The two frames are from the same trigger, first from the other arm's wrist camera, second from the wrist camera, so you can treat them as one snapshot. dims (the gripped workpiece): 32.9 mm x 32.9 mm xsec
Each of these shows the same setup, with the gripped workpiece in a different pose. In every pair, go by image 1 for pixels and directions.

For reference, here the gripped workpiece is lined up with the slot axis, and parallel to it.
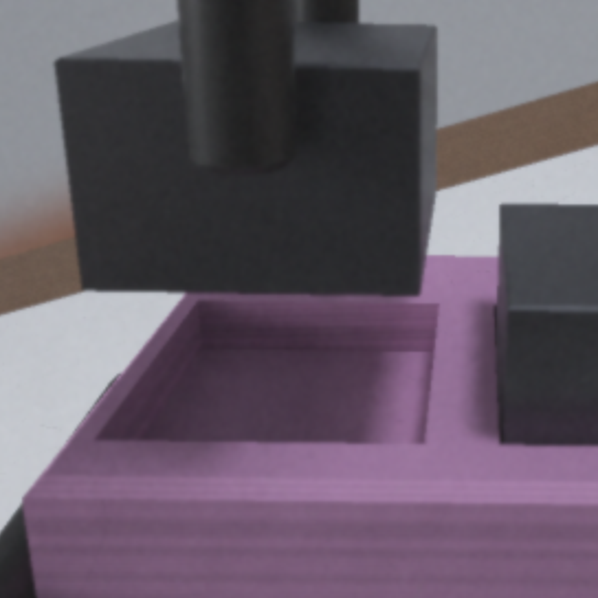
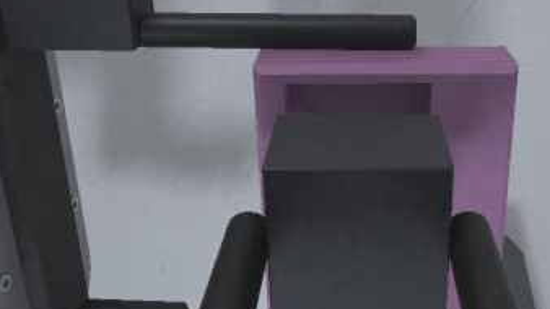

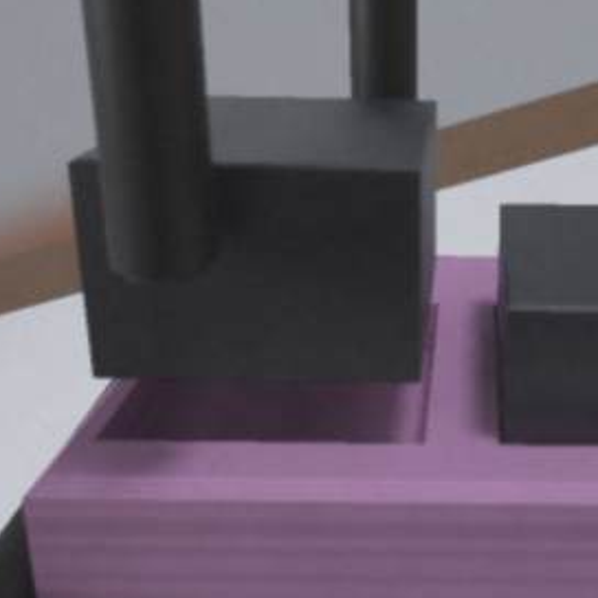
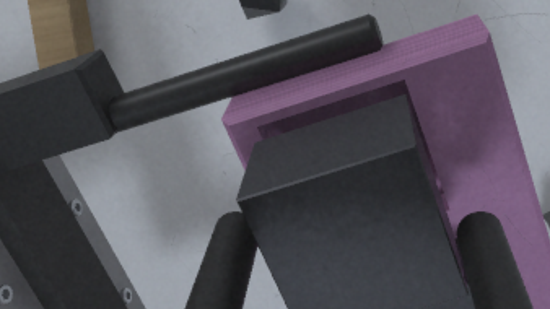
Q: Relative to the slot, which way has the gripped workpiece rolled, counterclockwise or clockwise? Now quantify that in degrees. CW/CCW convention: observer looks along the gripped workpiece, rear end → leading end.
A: 0°
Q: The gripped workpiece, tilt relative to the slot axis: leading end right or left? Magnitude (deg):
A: 0°
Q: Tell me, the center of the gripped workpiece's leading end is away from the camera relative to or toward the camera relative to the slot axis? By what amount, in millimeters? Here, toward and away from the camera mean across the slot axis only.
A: 0 mm
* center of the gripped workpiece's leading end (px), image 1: [291, 312]
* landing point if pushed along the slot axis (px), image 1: [294, 361]

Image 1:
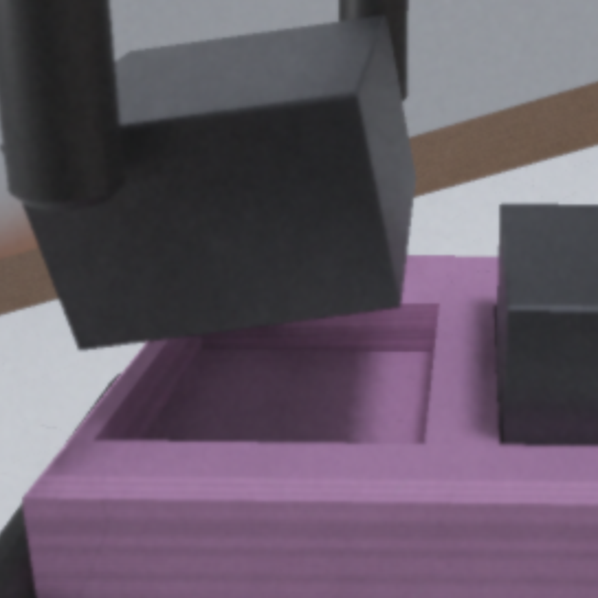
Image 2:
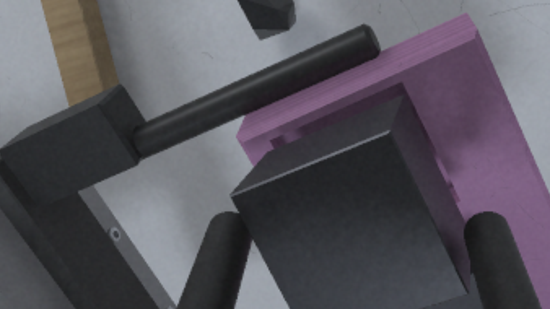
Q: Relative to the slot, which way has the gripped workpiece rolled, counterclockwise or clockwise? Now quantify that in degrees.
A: counterclockwise, 1°
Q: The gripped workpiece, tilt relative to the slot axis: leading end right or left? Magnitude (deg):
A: right, 10°
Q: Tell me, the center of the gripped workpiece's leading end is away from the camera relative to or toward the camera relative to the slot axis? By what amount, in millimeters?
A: away, 2 mm
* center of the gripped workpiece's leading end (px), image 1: [272, 254]
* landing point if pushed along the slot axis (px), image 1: [278, 356]
